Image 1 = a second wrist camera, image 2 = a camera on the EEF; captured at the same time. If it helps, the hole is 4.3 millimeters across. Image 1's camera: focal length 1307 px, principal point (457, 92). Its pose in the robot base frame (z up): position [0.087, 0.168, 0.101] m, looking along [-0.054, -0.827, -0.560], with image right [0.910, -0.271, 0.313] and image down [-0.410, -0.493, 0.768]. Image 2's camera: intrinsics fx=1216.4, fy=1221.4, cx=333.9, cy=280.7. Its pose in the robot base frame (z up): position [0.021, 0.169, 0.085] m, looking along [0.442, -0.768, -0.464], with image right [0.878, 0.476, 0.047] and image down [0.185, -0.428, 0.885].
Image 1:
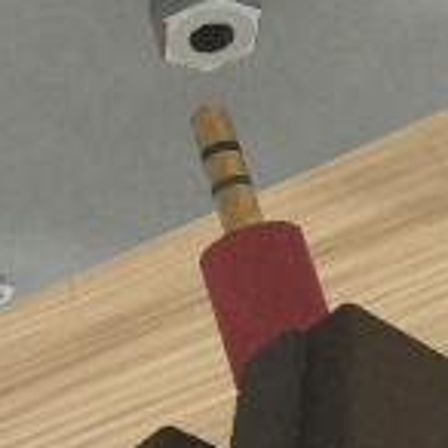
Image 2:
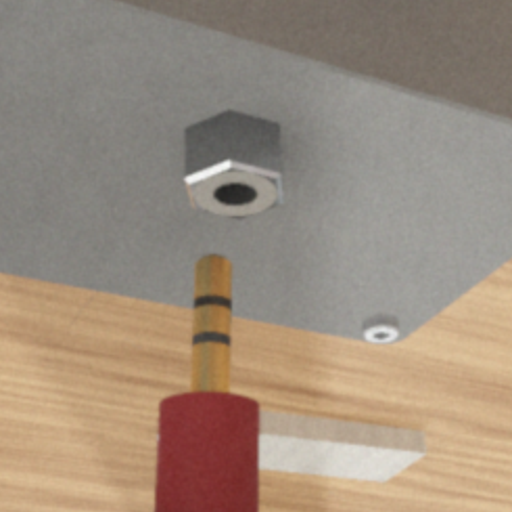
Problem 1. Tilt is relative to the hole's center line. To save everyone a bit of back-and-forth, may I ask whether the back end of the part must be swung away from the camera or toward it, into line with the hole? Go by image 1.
Toward

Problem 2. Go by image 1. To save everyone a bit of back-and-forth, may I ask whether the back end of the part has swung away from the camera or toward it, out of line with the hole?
Away

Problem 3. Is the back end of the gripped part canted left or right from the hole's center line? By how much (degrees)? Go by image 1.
Right, 2 degrees

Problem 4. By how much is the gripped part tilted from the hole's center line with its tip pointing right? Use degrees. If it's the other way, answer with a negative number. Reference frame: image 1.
-2
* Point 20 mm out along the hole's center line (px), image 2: (237, 387)

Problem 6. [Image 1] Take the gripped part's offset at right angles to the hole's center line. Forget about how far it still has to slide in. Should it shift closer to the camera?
Yes

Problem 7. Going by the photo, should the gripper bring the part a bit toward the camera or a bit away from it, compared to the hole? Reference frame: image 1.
A bit toward the camera, 0.7 mm.
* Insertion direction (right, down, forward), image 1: [-0.31, -0.77, 0.56]
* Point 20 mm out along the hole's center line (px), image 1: (262, 216)
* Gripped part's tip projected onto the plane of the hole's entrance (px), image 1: (190, 48)
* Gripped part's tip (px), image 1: (207, 112)
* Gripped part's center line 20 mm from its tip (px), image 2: (207, 473)
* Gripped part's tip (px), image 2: (214, 259)
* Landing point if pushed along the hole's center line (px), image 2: (213, 189)
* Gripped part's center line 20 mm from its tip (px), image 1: (271, 312)
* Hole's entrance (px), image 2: (235, 194)
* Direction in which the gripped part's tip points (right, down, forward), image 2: [-0.01, -0.93, 0.38]
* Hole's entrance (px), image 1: (212, 37)
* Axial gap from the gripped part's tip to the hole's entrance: 7.6 mm
